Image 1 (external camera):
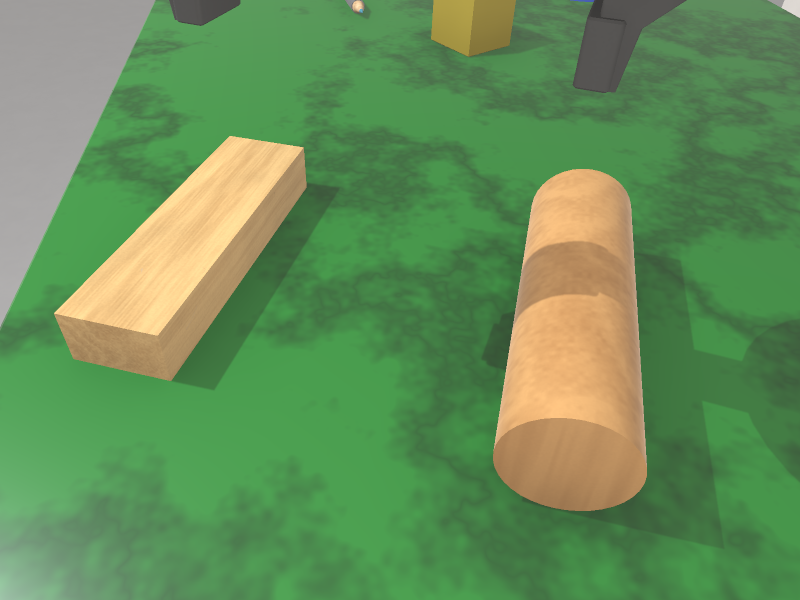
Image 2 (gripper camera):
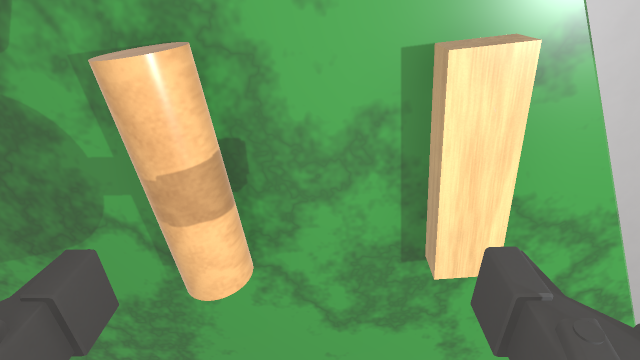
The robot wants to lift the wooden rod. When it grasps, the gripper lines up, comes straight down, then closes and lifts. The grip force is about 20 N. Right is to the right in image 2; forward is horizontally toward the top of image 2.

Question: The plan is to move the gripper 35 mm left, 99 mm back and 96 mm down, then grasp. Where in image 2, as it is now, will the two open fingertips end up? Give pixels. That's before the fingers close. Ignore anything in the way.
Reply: (182, 281) and (329, 280)

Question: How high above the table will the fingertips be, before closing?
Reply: 13 mm

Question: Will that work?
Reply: No
